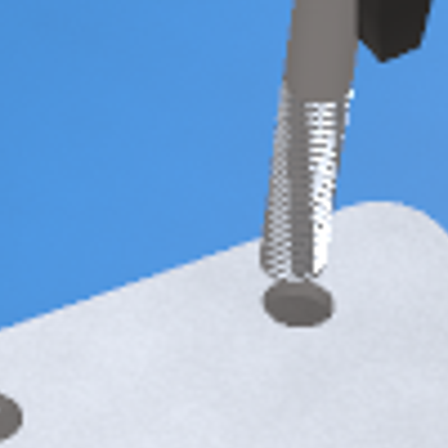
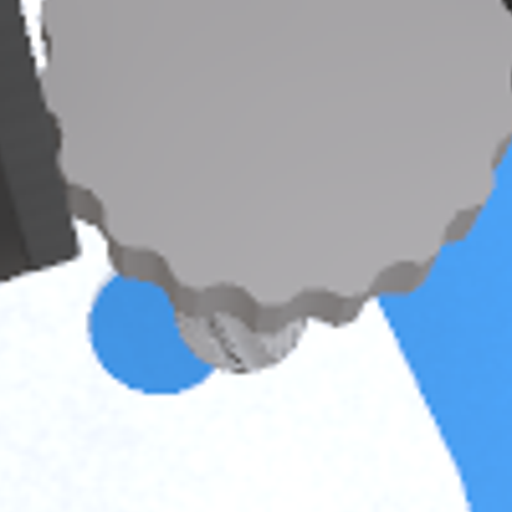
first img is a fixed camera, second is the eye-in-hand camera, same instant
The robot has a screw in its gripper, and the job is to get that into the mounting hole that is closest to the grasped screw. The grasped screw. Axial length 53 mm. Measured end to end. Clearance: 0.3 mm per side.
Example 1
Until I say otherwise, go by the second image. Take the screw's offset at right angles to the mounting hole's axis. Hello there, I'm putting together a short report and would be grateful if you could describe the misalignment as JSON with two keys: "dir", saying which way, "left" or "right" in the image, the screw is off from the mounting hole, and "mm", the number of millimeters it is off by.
{"dir": "right", "mm": 4.6}
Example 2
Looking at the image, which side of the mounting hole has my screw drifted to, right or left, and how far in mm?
Right, 4.6 mm
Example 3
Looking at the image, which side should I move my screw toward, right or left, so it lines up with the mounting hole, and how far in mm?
Left, 4.6 mm
